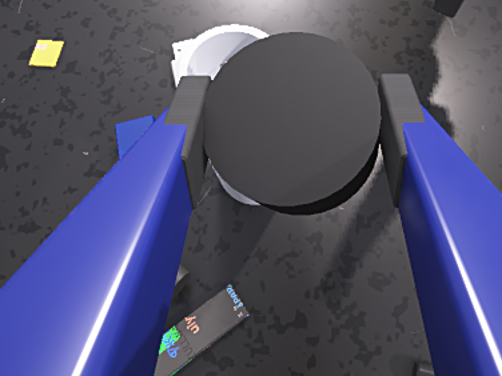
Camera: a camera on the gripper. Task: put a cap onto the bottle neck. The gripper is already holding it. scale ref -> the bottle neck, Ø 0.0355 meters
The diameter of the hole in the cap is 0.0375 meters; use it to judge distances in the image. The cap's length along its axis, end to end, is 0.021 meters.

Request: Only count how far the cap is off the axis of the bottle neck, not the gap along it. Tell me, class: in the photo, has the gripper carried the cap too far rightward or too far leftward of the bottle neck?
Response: It has carried it too far rightward.
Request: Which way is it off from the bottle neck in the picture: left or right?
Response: Right
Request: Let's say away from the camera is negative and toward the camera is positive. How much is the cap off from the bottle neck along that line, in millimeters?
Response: +35.9 mm
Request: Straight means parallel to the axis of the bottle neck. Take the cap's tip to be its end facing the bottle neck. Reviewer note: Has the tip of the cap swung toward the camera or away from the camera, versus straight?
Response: The tip has swung 6° away from the camera.
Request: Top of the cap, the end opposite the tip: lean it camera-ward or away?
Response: Away
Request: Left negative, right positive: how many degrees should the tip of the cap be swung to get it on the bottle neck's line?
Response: -9°
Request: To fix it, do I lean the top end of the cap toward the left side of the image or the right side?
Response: Right side
